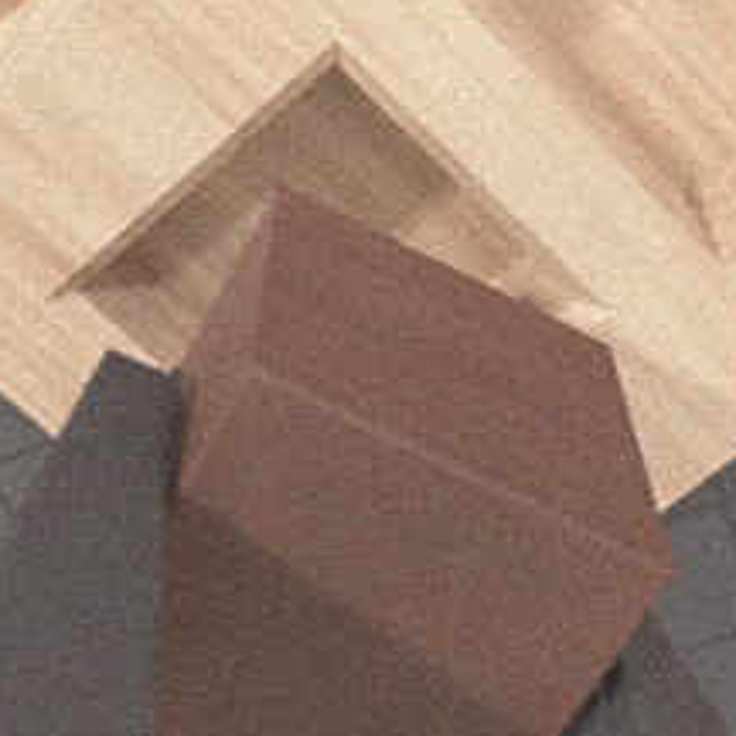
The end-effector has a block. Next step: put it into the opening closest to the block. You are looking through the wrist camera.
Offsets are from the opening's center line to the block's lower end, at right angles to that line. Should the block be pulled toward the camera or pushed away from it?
pulled

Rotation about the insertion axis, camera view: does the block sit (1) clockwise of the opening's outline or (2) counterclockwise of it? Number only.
2

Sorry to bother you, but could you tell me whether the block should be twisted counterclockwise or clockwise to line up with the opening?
Clockwise

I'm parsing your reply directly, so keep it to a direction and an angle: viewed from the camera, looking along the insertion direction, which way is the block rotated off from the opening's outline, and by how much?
counterclockwise 19°

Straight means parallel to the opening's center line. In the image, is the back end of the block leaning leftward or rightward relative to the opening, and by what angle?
Leftward, 3°

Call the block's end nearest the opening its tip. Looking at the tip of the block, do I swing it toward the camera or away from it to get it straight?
Toward

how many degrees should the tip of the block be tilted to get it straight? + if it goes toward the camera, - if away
+4°

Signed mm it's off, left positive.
-2.3 mm

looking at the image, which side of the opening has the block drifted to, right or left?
right
